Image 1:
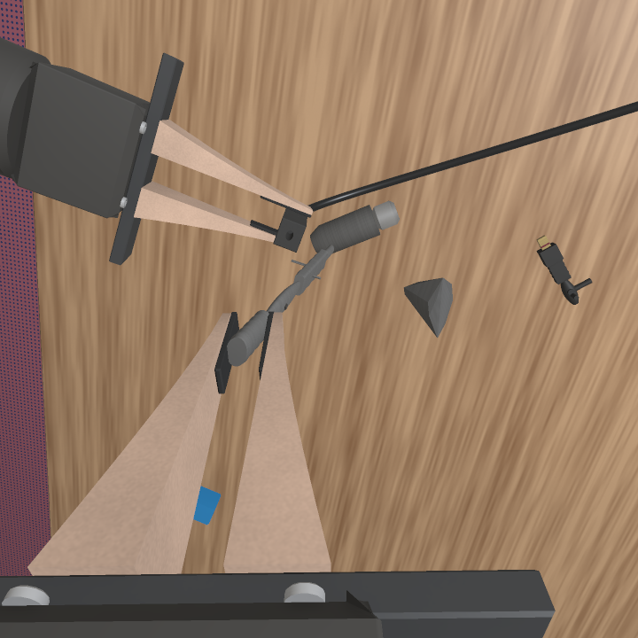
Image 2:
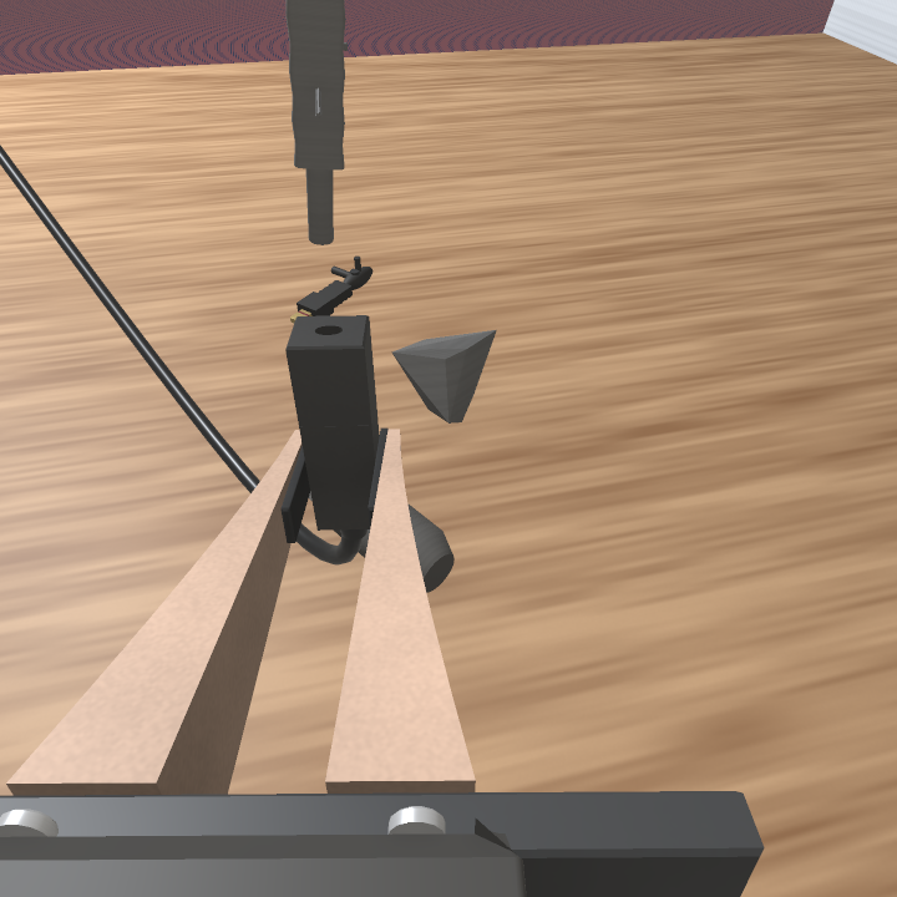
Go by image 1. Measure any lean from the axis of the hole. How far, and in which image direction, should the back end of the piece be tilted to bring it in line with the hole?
15° to the right
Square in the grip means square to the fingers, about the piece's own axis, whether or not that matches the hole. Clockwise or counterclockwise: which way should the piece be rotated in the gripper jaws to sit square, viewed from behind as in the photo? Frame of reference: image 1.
Counterclockwise
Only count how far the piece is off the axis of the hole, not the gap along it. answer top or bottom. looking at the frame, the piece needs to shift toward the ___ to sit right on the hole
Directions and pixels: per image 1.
top
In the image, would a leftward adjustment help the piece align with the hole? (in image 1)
Yes
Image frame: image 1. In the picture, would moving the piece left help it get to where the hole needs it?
Yes
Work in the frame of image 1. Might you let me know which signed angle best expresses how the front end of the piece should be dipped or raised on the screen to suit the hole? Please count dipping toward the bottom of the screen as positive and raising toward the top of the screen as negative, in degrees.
+2°
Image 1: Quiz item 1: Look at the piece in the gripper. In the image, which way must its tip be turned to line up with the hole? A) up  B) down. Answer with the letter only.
B
